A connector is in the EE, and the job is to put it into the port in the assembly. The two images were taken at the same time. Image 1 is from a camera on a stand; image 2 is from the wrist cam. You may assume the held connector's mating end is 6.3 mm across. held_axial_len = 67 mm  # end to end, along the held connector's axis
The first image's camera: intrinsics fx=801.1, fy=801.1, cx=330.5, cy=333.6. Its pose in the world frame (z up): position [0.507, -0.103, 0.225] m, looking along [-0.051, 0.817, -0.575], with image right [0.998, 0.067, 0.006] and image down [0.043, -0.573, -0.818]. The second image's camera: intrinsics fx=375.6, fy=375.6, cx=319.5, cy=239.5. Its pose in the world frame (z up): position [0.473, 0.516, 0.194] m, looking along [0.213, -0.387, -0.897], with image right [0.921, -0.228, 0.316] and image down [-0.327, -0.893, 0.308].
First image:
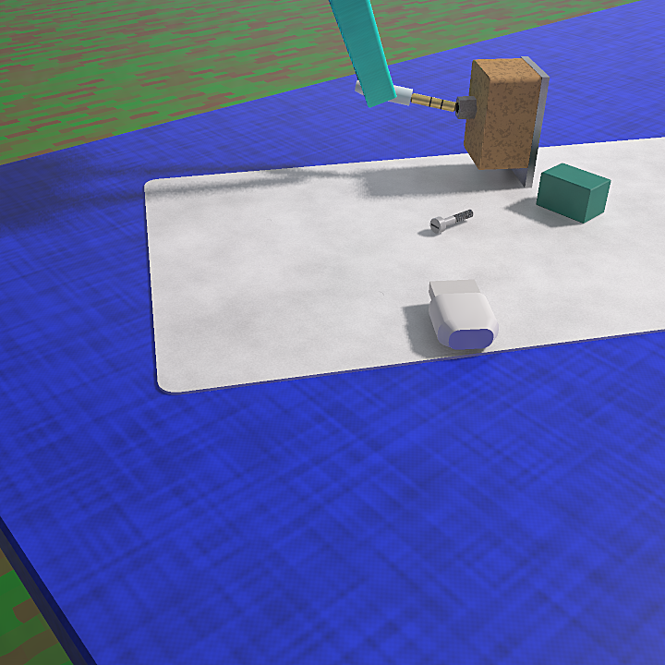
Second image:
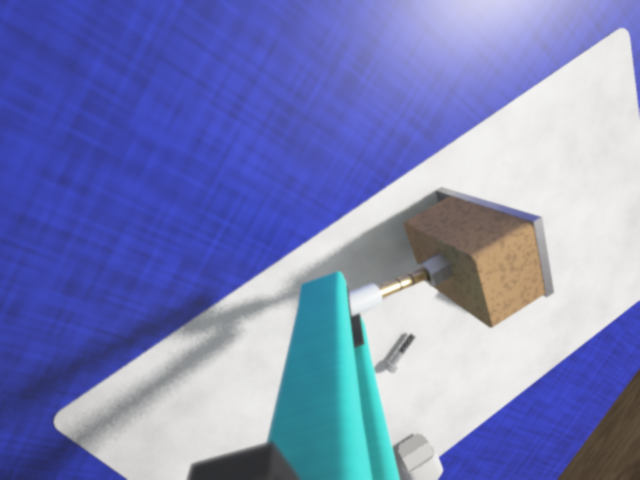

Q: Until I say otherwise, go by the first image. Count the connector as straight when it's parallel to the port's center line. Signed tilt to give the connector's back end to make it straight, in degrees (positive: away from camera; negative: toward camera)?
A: -12°
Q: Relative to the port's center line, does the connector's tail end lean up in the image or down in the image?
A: Up
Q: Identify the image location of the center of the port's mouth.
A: (457, 107)
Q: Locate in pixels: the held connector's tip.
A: (455, 107)
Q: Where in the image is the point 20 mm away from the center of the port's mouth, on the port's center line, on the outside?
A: (427, 108)
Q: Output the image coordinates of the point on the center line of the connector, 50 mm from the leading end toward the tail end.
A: (381, 91)
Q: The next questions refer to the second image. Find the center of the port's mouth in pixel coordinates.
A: (426, 275)
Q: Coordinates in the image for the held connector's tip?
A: (424, 274)
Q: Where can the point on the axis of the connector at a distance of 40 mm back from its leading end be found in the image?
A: (357, 301)
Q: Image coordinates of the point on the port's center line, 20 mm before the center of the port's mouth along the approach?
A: (393, 294)
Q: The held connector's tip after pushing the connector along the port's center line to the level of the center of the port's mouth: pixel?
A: (425, 273)
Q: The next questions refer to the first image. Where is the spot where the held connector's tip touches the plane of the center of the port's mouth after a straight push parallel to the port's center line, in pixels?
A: (457, 107)
